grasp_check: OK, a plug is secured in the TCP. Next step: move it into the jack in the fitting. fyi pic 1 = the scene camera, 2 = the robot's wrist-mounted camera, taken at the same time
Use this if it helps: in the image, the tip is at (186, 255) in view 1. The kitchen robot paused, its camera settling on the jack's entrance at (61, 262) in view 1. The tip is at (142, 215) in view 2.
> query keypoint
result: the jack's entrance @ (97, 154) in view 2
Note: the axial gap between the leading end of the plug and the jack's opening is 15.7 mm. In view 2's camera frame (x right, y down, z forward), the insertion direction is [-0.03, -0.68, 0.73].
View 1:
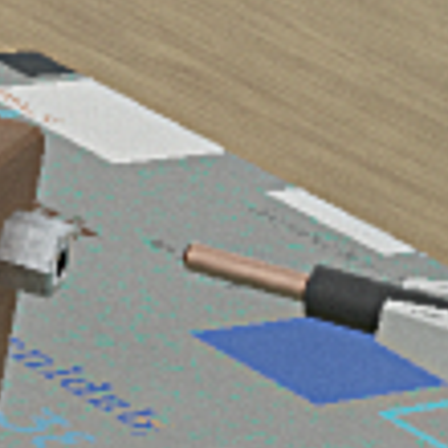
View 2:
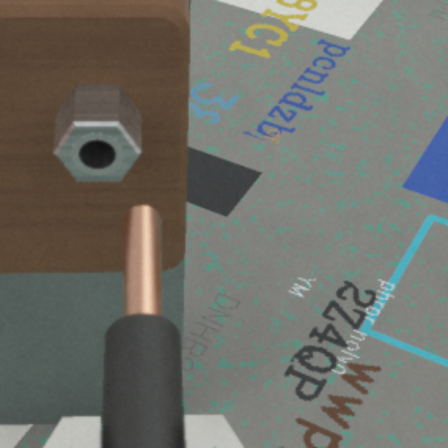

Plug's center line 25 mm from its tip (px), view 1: (360, 303)
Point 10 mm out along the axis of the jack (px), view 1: (130, 281)
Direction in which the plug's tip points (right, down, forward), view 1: [-0.94, -0.28, 0.21]
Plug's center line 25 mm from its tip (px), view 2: (142, 396)
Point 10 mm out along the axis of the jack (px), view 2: (95, 208)
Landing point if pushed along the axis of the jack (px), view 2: (141, 128)
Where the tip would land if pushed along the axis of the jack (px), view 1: (78, 224)

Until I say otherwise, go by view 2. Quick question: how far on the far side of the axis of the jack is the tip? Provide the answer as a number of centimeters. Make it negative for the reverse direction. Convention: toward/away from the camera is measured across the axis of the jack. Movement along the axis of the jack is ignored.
-0.4

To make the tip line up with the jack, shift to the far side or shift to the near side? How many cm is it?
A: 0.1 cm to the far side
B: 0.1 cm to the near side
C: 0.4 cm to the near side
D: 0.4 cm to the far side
D

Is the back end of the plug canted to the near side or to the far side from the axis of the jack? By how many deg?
0°
